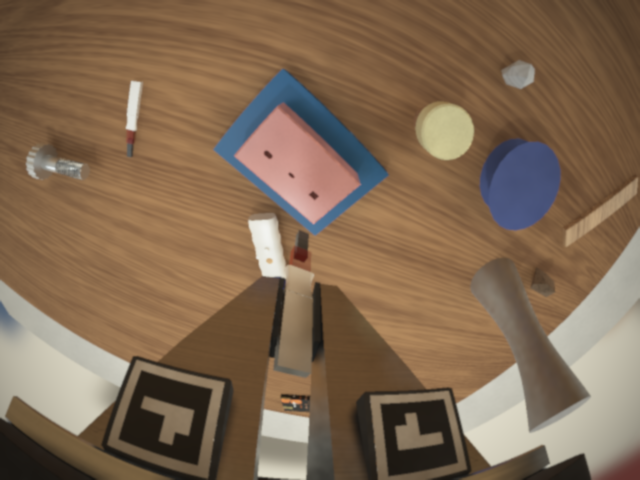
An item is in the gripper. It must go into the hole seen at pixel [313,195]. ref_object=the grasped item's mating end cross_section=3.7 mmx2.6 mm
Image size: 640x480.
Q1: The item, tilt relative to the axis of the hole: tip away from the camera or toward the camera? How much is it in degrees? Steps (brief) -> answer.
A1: If it were straight, the item would be seen about 34° from end-on
It's seen about 35° from end-on
Its tail end leans 35 - 34 = 1° away from the camera, so its tip points toward the camera
Answer: Toward, 1 degree
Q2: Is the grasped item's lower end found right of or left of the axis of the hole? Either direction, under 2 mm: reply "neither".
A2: Left
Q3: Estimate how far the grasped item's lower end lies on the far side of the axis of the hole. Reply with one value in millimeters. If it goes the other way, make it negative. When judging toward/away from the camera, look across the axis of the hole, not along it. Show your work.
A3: Tip at (302, 234), hole at (313, 195)
Gap along the axis ≈ 43.8 mm
Pushed straight in, it lands at (310, 185)
Its miss has a component of 9.9 px toward the camera
Scale that way ≈ 1.86 px/mm
Offset = 9.9 / 1.86 = 5.3 mm
Answer: -5.3
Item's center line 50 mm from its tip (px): (292, 369)
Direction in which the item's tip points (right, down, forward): [0.00, -0.59, 0.81]
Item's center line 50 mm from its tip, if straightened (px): (284, 365)
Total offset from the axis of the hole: 5.9 mm
